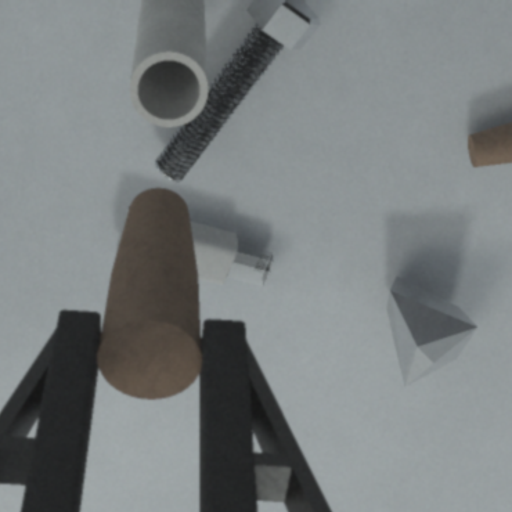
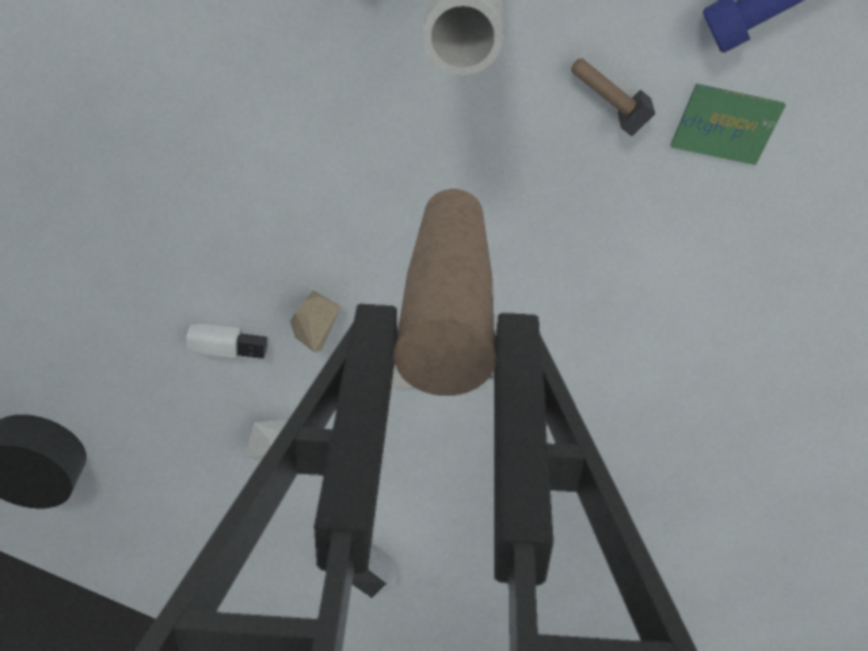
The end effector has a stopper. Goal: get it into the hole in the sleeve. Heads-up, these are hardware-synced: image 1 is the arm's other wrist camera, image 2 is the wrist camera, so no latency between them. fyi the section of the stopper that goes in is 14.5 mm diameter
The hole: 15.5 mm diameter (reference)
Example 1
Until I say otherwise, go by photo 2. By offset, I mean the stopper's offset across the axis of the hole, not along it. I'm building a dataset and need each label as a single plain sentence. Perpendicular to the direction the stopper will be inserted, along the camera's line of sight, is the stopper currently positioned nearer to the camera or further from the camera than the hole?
It is positioned further from the camera.
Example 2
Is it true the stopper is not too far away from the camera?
No
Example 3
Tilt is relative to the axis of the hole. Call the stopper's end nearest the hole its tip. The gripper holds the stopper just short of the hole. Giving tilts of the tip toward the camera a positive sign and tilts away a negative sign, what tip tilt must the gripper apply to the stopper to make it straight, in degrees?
+2°
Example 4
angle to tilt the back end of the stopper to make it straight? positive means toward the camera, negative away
-2°
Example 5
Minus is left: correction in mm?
-1.0 mm
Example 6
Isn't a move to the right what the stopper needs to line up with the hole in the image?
No
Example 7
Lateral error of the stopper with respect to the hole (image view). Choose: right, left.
Right
